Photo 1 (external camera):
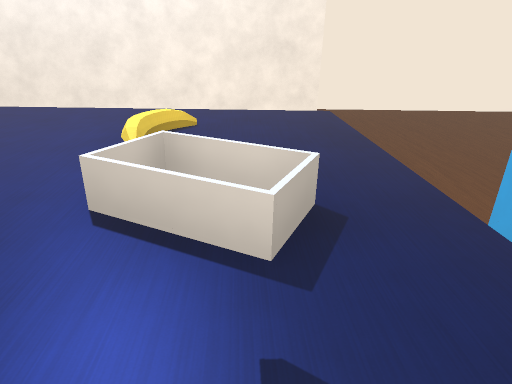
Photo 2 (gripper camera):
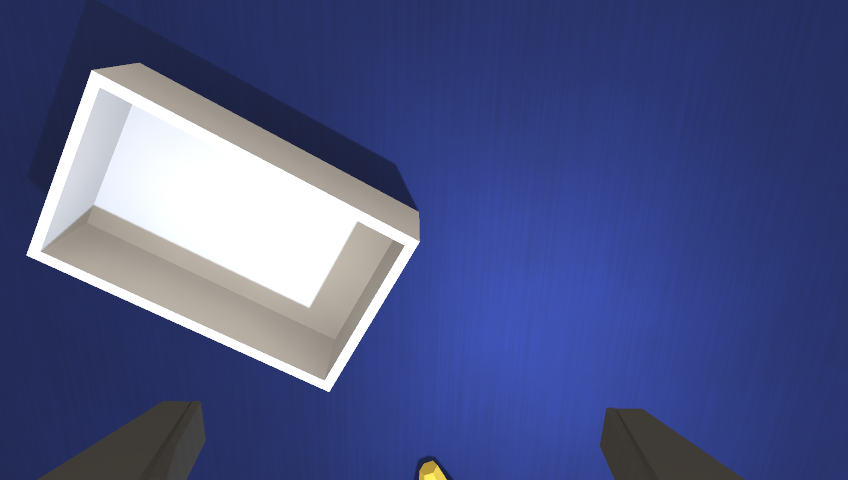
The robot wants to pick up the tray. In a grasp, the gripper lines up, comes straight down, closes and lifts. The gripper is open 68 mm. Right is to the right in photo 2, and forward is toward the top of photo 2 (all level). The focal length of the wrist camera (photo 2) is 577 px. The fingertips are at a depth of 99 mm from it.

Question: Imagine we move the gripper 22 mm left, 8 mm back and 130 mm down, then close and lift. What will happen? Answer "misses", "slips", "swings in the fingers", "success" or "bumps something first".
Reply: success

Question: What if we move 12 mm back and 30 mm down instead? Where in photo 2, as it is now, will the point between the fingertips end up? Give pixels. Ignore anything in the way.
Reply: (407, 378)
